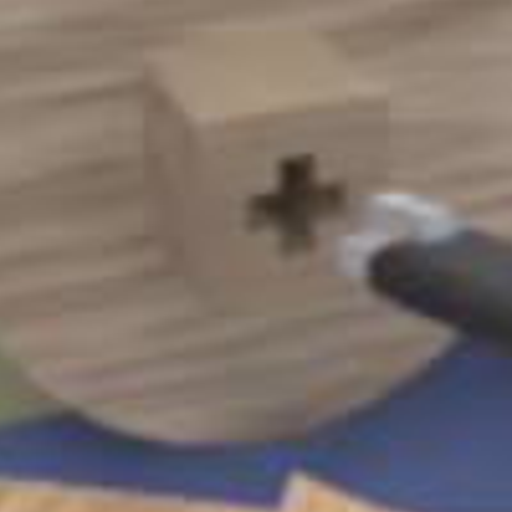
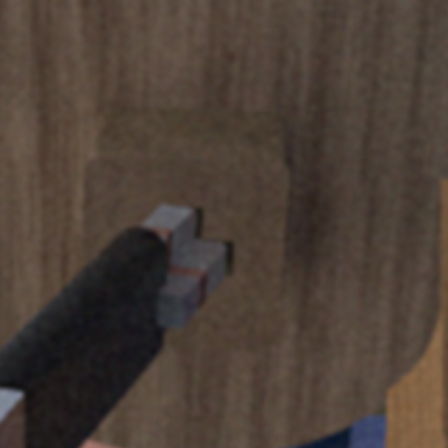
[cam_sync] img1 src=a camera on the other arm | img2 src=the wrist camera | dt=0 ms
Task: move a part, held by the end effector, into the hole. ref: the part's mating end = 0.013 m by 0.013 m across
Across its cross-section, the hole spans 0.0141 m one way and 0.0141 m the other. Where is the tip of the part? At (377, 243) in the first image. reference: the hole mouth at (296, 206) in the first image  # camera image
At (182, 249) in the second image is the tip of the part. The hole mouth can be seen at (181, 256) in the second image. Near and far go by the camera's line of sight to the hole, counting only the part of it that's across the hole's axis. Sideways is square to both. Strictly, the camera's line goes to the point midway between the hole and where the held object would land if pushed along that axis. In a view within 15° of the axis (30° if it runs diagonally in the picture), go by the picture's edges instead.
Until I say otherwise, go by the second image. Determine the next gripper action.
Swing the part's tail end 16° right, pivoting on its leading end. Shift the part 0.0060 m away from the camera. Then push it straight in.
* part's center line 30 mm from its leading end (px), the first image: (479, 282)
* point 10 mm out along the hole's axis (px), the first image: (325, 238)
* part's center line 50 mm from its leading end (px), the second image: (30, 413)
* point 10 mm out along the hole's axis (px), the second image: (178, 284)
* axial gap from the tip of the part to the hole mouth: 0.0131 m
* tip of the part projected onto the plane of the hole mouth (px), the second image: (186, 214)
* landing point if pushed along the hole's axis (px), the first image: (338, 201)
